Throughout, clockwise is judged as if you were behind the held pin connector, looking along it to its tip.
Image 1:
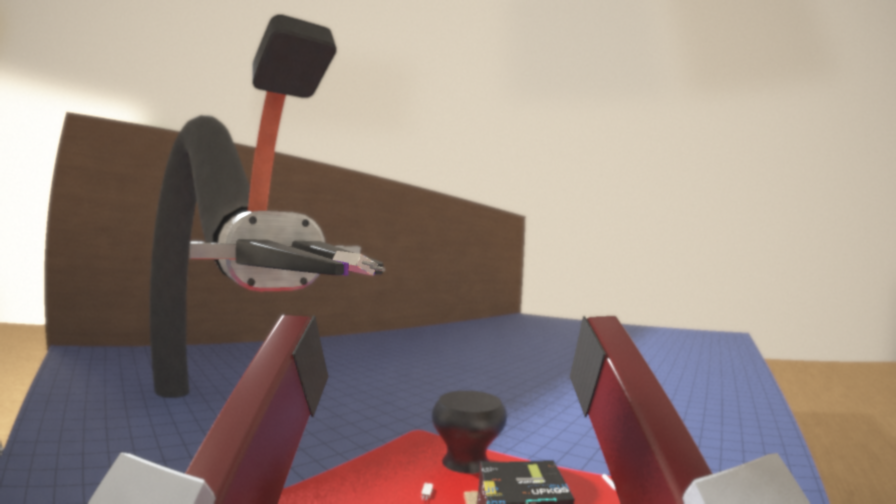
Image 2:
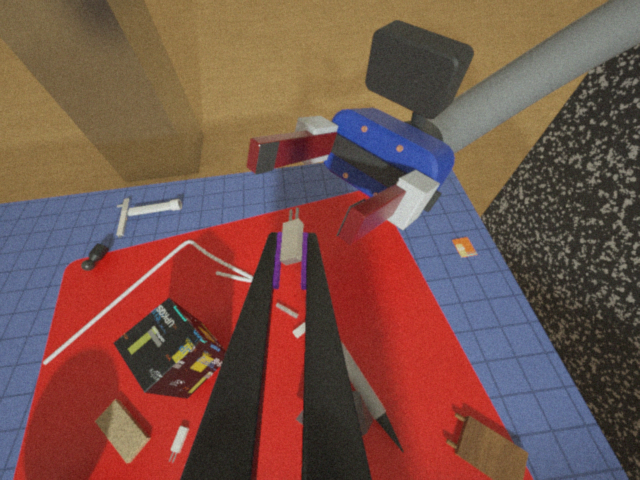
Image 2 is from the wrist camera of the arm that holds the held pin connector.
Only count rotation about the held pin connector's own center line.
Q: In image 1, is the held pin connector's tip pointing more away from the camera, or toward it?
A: Toward
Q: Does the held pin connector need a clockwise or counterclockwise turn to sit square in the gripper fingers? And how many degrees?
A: 27° clockwise
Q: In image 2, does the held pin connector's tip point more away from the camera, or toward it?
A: Away
